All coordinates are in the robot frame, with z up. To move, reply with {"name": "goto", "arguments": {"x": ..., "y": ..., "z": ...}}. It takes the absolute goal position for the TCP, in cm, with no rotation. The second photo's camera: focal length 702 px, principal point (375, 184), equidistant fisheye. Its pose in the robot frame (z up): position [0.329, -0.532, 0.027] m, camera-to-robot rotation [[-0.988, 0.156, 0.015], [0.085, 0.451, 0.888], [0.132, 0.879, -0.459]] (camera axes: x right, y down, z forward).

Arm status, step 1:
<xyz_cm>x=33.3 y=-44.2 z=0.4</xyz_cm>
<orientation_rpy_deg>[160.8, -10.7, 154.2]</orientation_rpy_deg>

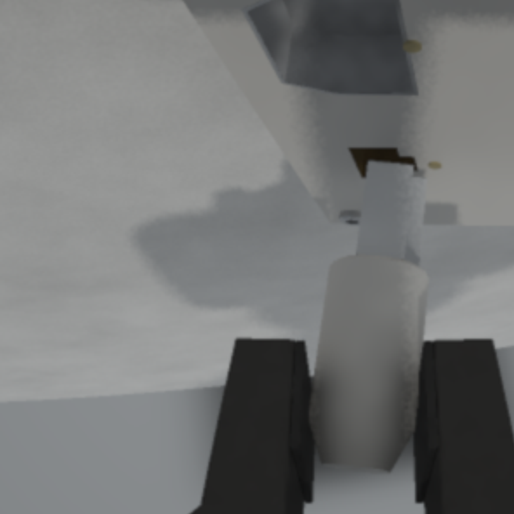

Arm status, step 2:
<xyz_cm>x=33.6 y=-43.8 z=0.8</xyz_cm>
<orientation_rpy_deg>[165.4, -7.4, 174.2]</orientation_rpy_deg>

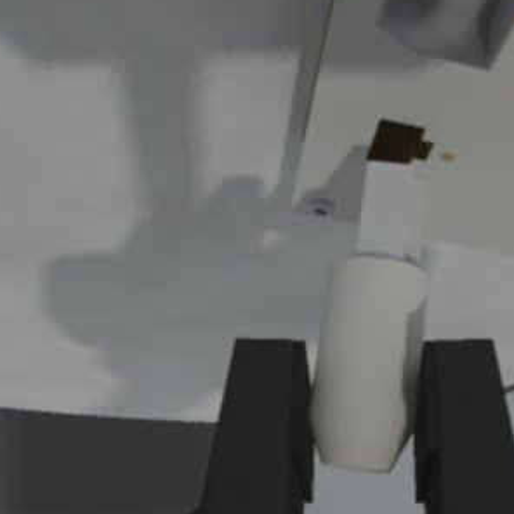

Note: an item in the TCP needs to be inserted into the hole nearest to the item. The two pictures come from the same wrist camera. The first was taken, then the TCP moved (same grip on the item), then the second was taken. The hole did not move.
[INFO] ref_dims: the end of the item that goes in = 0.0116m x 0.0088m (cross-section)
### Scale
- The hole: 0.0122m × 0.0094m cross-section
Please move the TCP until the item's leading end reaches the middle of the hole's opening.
{"name": "goto", "arguments": {"x": 33.4, "y": -43.8, "z": 0.2}}

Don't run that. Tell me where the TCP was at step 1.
x=33.3 y=-44.2 z=0.4
